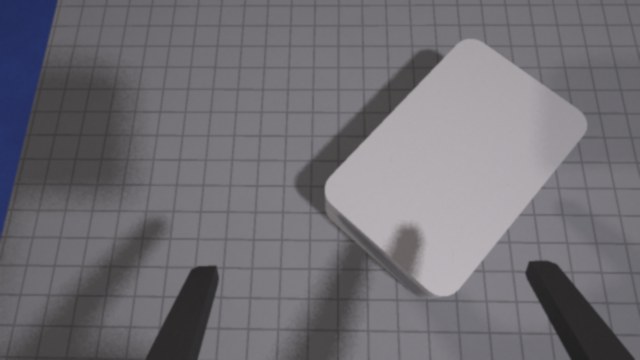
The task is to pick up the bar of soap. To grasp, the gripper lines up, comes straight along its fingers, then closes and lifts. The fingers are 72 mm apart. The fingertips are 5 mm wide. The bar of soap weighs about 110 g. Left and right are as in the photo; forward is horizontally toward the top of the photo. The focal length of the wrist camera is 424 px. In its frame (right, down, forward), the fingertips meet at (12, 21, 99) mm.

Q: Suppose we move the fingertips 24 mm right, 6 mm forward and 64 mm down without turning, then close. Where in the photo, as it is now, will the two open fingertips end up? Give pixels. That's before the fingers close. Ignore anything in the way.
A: (322, 271) and (512, 268)

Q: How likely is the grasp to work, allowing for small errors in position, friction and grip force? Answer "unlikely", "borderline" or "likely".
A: unlikely
